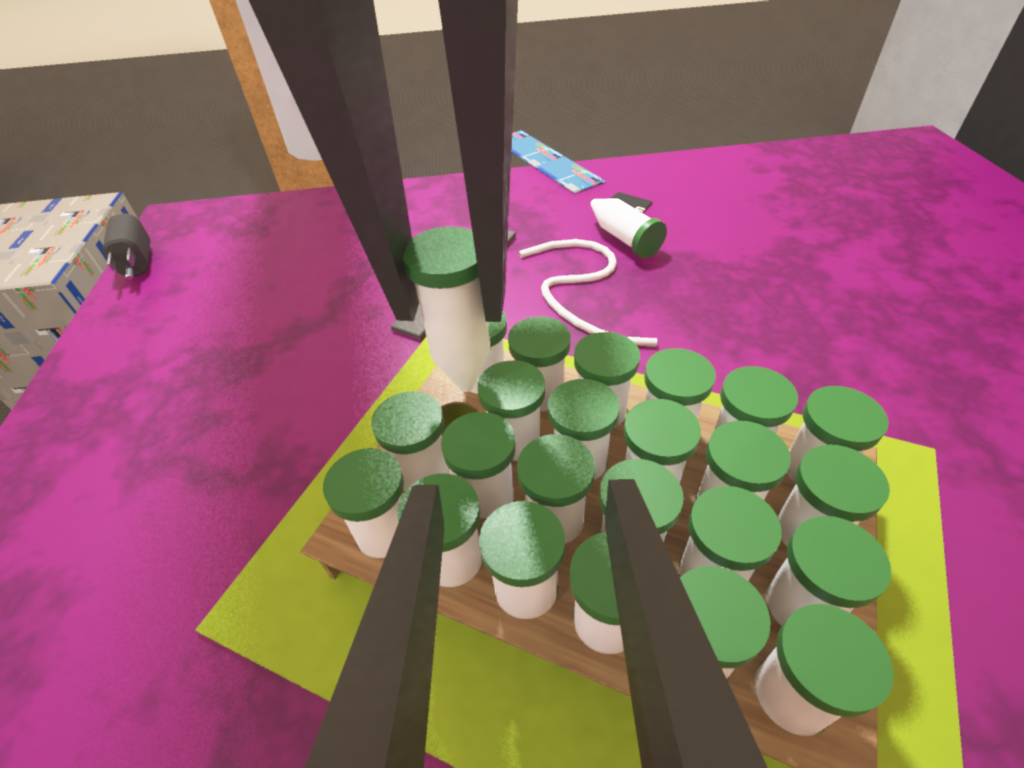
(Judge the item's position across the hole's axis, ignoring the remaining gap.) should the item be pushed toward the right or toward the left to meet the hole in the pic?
toward the left
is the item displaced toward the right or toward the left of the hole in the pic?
toward the right
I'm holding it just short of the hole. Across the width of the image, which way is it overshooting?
To the right.
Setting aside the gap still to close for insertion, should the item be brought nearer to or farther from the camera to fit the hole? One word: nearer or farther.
farther
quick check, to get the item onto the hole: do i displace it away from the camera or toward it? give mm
away from the camera, 13 mm
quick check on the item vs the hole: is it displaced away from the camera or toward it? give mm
toward the camera, 13 mm
